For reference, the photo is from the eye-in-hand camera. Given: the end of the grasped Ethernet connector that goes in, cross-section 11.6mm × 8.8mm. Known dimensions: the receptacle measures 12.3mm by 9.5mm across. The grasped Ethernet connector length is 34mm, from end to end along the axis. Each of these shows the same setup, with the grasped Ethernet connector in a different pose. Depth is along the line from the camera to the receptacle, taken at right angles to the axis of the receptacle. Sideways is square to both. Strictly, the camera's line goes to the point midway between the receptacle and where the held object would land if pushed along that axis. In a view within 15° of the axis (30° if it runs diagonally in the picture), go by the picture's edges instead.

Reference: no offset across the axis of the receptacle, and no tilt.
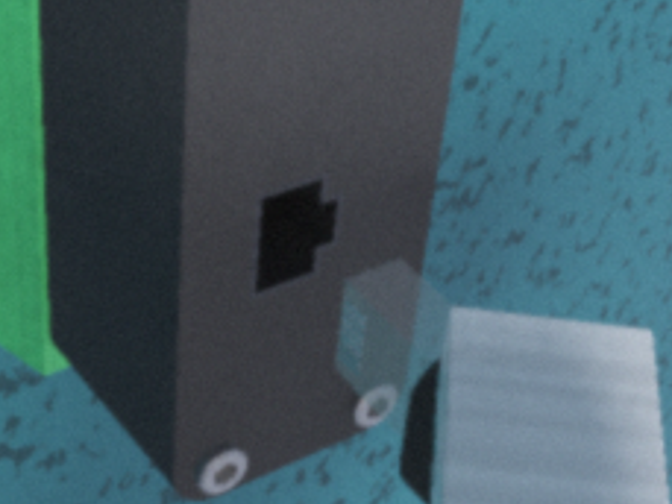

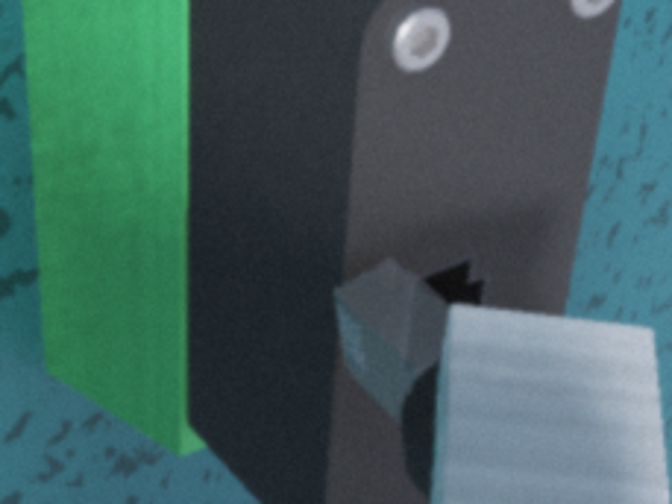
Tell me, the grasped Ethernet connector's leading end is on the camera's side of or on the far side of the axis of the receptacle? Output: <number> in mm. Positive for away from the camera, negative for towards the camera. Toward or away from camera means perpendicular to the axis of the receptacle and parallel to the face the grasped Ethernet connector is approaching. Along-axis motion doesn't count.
-10.3

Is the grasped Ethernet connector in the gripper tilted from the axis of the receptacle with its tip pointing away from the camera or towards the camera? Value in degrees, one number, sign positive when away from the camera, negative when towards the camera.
-2

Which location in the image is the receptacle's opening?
(437, 316)

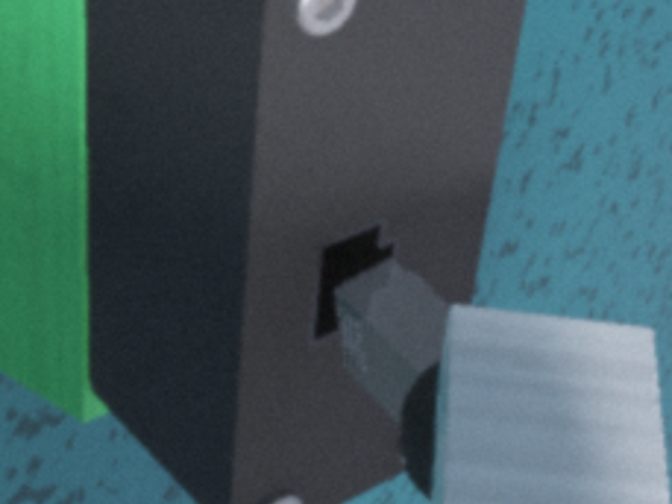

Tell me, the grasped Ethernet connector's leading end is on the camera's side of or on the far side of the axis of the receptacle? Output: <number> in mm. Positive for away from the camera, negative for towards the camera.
-2.4

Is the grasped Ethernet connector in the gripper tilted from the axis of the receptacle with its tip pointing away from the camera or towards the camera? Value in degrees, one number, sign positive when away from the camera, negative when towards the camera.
2

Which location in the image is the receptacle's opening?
(346, 283)

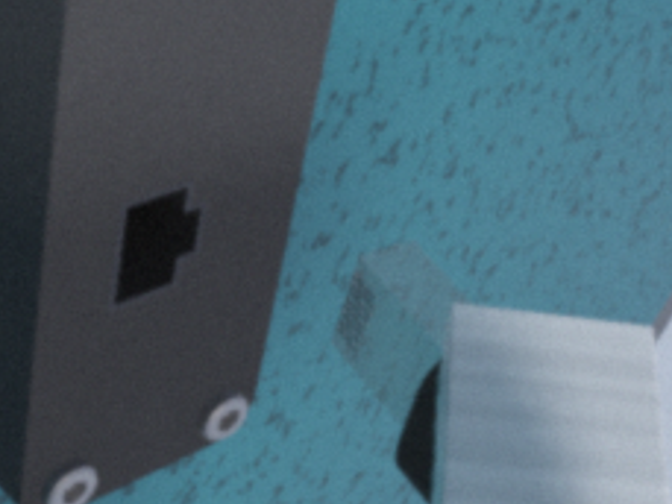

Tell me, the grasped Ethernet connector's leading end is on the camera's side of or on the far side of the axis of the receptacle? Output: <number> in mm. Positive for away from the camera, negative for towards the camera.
4.9

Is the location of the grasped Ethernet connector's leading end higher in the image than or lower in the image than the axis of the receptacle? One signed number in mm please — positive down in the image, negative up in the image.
-11.0

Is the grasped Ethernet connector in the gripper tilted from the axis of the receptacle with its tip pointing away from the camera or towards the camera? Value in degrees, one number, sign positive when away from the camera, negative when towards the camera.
1

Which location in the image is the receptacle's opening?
(150, 246)

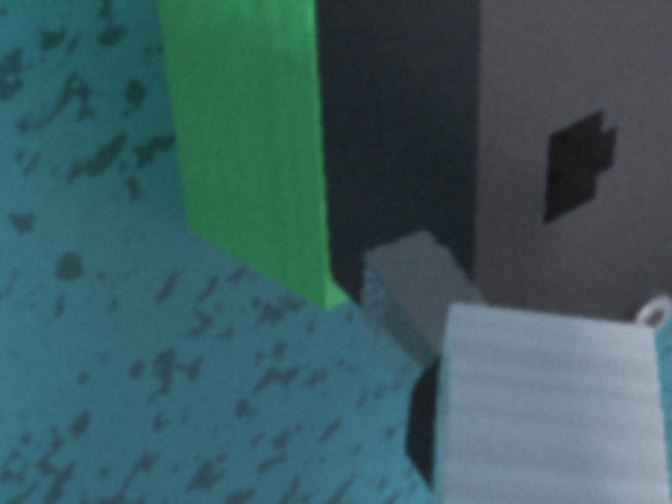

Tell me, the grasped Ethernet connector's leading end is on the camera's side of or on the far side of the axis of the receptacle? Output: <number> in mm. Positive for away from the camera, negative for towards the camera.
-12.9

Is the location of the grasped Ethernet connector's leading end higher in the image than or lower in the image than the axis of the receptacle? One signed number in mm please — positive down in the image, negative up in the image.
20.3

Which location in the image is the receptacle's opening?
(572, 168)
